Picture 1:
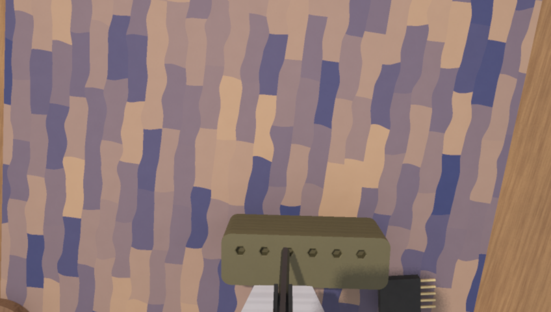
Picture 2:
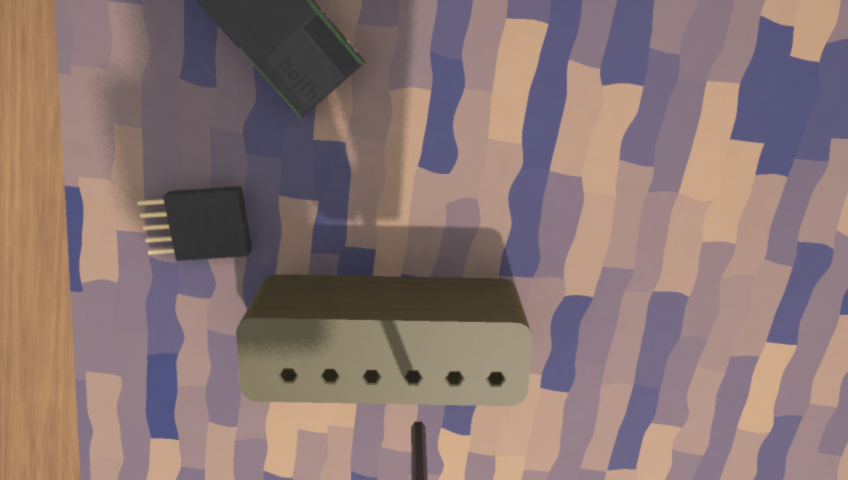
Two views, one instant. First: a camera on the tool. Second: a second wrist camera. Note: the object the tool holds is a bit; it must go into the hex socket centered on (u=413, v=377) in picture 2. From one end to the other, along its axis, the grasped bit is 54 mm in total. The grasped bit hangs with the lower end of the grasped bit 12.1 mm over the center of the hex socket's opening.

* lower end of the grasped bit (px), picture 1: (285, 250)
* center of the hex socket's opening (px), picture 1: (288, 252)
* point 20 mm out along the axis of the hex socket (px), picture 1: (288, 272)
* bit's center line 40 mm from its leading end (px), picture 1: (283, 301)
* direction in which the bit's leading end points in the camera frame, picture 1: [0.04, -0.17, 0.98]
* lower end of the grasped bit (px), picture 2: (418, 426)
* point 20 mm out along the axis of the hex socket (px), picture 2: (412, 425)
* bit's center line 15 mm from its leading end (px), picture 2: (419, 467)
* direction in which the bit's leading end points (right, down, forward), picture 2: [-0.02, -0.33, 0.95]
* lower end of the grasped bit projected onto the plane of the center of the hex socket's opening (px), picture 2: (418, 397)
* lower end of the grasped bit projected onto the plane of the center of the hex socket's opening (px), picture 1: (285, 239)
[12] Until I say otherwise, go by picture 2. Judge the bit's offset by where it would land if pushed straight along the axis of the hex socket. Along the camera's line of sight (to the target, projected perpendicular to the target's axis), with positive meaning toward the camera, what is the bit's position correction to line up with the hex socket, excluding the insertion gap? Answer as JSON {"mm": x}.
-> {"mm": 5.7}
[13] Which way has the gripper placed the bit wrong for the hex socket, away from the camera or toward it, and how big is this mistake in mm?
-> Away from the camera, 5.7 mm.
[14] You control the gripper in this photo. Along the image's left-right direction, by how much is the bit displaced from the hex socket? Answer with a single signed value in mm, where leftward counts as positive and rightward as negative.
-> -1.4 mm
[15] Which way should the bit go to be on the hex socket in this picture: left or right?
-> left
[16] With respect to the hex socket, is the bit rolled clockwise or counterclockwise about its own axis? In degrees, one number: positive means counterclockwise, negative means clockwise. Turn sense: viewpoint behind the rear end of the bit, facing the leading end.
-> +1
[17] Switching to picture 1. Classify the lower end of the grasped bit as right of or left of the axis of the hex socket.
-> left
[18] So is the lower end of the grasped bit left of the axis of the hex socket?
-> yes
